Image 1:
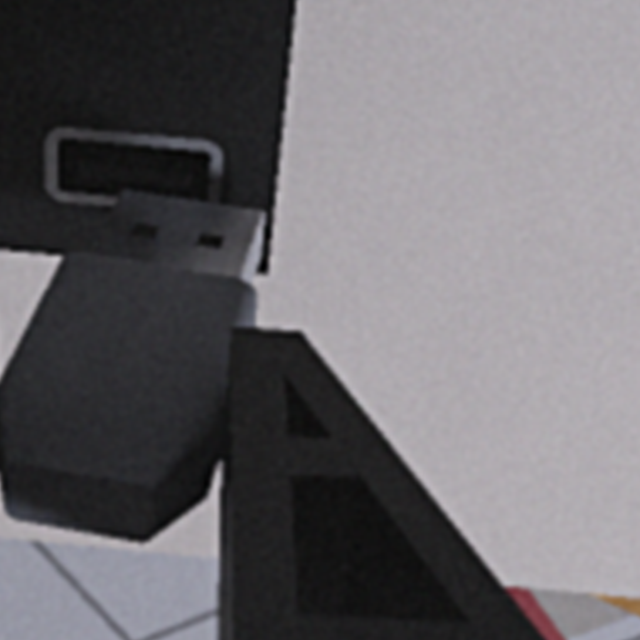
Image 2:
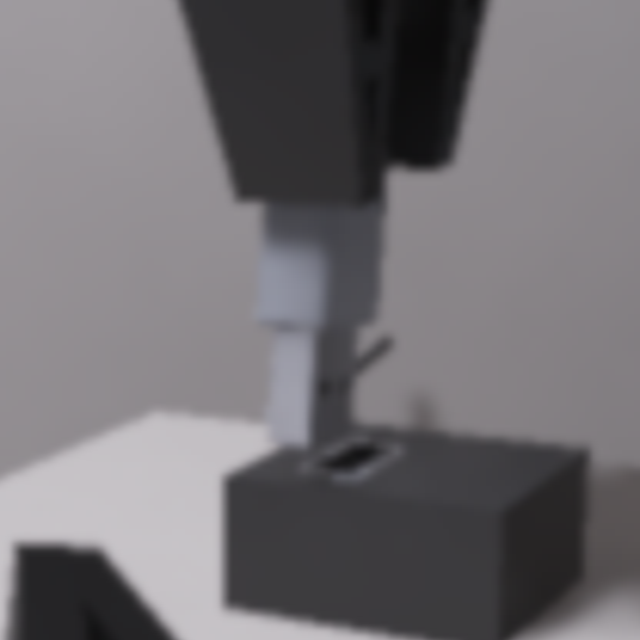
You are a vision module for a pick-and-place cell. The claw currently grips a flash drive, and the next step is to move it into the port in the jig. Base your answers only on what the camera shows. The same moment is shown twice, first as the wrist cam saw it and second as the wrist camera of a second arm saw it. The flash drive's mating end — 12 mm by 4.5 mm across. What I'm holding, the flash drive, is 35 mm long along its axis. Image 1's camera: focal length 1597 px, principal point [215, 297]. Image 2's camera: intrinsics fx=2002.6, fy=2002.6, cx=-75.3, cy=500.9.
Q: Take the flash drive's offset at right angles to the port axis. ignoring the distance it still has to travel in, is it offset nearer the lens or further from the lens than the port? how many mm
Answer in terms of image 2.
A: nearer the lens, 4 mm

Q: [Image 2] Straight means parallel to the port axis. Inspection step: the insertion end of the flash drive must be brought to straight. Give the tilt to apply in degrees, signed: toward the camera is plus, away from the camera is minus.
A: -7.3°

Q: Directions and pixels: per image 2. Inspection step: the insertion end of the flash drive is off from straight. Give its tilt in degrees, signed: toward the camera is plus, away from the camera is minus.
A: 7.3°

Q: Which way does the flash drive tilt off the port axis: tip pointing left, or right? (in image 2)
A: left
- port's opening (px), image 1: [133, 171]
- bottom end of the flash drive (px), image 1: [191, 221]
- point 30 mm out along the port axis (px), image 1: [86, 398]
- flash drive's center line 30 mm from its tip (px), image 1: [97, 455]
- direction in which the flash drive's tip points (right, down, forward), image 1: [0.20, -0.56, 0.80]
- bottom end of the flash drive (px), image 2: [310, 440]
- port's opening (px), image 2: [353, 458]
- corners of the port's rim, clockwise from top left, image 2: [304, 469], [353, 442], [400, 447], [352, 475]
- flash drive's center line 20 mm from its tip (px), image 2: [323, 245]
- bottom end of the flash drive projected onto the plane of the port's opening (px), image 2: [309, 467]
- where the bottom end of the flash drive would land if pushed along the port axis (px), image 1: [194, 203]

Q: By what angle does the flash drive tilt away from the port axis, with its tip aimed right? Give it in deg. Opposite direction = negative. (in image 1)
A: 7.8

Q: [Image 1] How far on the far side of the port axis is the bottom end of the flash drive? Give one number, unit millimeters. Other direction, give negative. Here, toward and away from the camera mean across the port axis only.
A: 2

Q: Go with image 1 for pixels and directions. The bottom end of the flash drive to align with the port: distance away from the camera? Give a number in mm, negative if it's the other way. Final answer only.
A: -2
